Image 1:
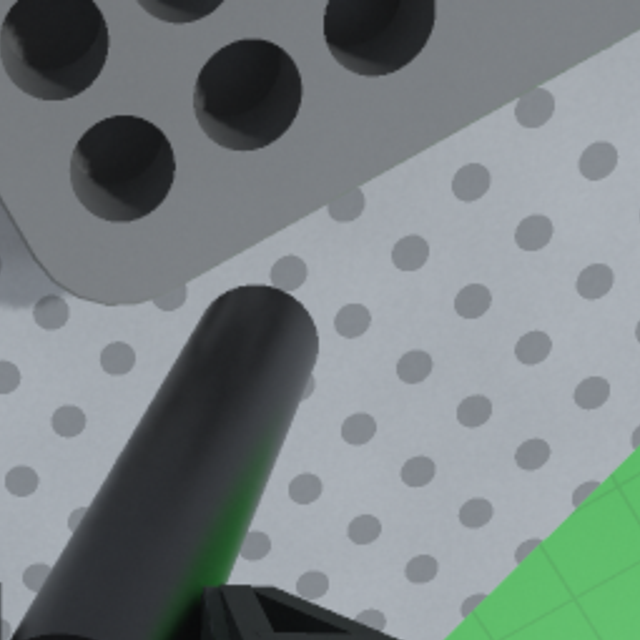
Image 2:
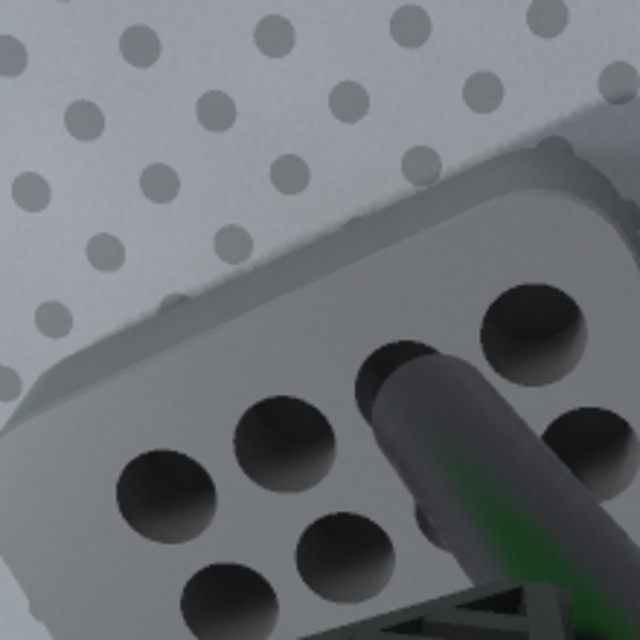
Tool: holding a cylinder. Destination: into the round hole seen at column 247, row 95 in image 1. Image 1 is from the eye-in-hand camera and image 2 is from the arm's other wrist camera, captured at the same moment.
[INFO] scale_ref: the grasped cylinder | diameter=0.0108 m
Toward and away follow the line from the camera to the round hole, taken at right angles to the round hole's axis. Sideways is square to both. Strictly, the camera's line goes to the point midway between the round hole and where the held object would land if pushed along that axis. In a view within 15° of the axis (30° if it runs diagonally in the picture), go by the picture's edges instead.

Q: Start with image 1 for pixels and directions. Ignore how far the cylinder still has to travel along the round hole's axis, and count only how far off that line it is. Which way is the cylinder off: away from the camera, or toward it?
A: away

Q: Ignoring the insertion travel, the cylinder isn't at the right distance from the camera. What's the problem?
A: It's too far from the camera.

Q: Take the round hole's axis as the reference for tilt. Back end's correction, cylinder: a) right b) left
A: a

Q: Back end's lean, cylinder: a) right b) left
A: b

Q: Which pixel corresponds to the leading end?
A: (256, 344)

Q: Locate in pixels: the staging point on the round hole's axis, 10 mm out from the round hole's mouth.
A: (260, 118)

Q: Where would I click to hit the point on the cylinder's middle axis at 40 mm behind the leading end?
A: (151, 557)

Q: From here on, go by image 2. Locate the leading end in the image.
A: (433, 415)

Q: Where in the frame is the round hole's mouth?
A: (407, 391)

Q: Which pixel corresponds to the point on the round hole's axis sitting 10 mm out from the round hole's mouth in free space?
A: (402, 423)

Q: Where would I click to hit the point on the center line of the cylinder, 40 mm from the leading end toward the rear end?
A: (589, 613)

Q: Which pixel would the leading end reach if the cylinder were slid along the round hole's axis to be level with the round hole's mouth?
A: (448, 283)

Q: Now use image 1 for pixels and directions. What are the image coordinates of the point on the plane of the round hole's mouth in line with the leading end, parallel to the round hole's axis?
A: (208, 212)
